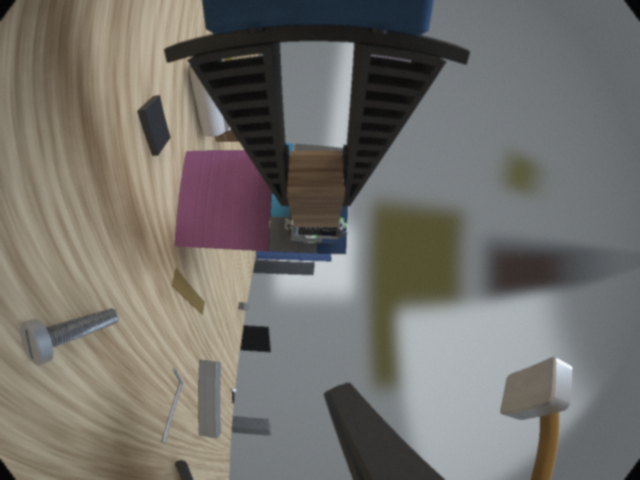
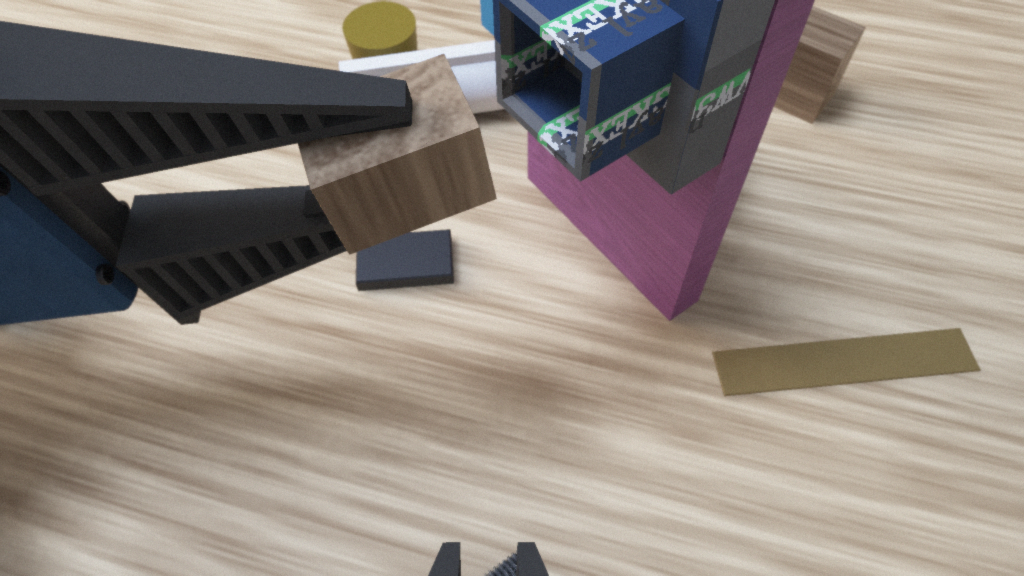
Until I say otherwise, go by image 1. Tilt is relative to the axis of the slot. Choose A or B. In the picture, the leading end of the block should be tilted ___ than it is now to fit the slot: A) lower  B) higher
B
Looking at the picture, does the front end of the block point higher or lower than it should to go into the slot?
lower
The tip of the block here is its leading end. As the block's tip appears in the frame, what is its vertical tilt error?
Tip tilted down
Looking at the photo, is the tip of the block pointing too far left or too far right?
It's pointing too far right.
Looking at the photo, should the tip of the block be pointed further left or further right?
It should be pointed further left.
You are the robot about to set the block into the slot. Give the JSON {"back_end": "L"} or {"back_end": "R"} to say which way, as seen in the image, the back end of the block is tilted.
{"back_end": "L"}
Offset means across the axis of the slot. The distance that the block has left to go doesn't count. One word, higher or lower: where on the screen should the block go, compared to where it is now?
lower
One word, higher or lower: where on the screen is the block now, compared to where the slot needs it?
higher
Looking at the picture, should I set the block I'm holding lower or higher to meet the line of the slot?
lower
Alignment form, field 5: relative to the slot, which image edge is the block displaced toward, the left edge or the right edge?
Left edge
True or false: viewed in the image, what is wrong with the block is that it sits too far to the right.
False
